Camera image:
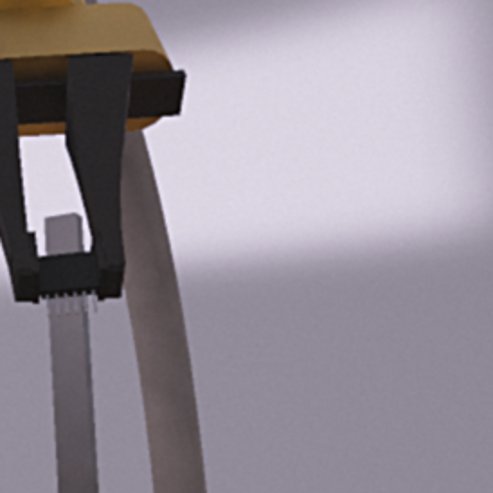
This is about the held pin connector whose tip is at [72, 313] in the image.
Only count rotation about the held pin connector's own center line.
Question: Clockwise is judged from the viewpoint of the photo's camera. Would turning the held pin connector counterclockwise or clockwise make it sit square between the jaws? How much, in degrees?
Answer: Clockwise, 5 deg
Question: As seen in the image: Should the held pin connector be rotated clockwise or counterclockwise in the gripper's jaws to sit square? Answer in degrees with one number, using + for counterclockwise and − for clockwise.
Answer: -5
